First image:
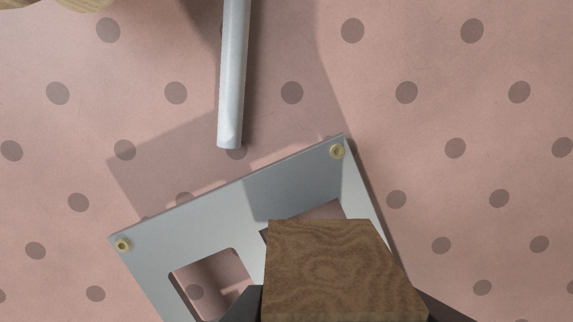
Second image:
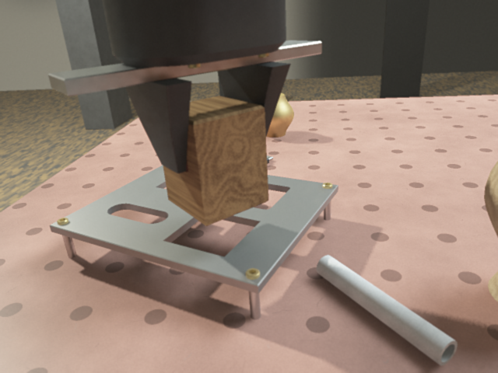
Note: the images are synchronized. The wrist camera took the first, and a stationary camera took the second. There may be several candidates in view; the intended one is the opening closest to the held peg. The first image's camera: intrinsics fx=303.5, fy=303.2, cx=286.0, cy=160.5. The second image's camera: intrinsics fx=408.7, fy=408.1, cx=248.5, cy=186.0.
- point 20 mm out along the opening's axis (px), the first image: (320, 276)
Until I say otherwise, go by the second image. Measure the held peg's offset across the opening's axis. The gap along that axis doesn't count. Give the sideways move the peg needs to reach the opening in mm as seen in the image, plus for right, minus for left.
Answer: -4.2 mm
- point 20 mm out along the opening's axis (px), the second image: (209, 197)
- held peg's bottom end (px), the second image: (217, 202)
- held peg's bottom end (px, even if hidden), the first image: (317, 261)
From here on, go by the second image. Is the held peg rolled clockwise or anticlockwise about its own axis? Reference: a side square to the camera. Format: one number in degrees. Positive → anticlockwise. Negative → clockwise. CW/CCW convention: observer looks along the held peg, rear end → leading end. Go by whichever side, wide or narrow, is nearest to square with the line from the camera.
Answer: 30
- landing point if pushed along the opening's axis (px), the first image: (312, 237)
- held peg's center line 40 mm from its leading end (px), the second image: (210, 127)
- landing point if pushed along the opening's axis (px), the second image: (221, 234)
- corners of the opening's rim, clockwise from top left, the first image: (258, 230), (337, 197), (368, 267), (293, 297)
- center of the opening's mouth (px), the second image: (213, 230)
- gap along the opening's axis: 19.3 mm
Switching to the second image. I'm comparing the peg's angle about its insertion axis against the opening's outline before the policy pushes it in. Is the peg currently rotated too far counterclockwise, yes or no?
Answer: No.
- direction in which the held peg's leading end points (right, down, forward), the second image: [0.06, 0.91, 0.41]
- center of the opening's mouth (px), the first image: (314, 249)
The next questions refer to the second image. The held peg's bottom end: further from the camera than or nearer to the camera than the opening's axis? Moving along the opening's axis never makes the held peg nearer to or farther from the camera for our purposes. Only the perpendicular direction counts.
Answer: nearer
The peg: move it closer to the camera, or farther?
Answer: Farther
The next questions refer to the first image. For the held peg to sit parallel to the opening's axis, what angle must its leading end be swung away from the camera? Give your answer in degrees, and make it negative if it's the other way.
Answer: 0
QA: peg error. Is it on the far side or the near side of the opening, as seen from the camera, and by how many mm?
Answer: Near side, 6.4 mm
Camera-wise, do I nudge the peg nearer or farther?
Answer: farther
